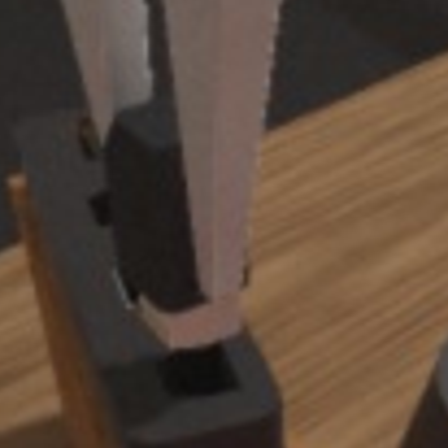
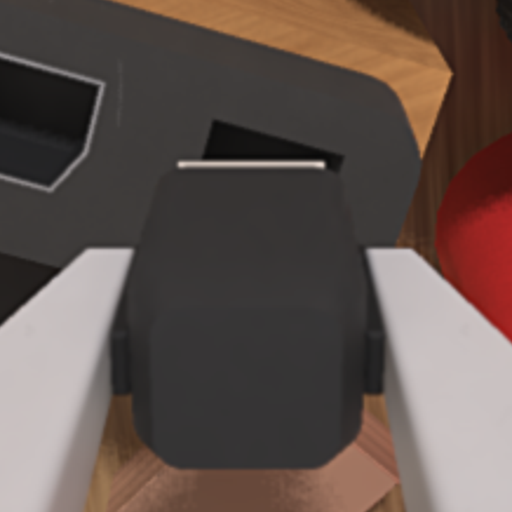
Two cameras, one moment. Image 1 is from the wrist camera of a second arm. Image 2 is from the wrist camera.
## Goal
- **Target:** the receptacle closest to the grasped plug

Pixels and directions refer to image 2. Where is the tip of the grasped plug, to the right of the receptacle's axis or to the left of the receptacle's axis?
left

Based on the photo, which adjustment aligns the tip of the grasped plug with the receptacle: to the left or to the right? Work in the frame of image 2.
right

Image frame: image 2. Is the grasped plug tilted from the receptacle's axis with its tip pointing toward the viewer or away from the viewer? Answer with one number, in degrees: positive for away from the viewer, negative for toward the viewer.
+2.0

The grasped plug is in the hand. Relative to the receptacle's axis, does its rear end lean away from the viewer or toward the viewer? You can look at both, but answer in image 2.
toward

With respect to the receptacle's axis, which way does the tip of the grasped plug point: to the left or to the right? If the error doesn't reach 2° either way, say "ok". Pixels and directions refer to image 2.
ok

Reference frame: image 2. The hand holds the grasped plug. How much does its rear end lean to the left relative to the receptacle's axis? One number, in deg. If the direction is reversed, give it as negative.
-0.4

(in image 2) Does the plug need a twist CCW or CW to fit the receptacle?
It needs a 16.3° twist CW.

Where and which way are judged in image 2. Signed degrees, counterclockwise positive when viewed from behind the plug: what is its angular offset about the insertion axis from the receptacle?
+16.3

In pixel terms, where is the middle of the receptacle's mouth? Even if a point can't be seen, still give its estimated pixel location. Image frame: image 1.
(196, 371)

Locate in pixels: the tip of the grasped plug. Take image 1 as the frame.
(188, 322)

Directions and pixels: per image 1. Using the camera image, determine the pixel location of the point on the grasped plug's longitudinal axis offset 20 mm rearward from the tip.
(179, 227)

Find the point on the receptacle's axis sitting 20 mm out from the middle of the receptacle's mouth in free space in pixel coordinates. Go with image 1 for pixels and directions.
(184, 282)

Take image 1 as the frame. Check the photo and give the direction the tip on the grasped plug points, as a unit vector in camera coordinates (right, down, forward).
[-0.04, 0.72, 0.69]

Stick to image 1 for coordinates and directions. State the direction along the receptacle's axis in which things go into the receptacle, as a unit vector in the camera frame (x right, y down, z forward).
[0.00, 0.71, 0.70]

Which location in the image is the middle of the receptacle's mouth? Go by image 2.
(263, 189)

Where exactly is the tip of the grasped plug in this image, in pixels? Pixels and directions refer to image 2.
(251, 218)

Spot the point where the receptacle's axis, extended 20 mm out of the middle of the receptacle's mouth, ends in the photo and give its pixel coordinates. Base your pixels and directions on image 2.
(261, 256)

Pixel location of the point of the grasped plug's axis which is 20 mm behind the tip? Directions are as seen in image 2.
(249, 289)

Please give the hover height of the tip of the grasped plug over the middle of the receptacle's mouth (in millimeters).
10.3

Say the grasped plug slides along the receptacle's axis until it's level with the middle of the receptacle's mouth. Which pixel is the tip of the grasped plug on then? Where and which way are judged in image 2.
(252, 186)

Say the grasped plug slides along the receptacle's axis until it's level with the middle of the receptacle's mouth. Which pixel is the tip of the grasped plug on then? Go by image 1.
(194, 367)
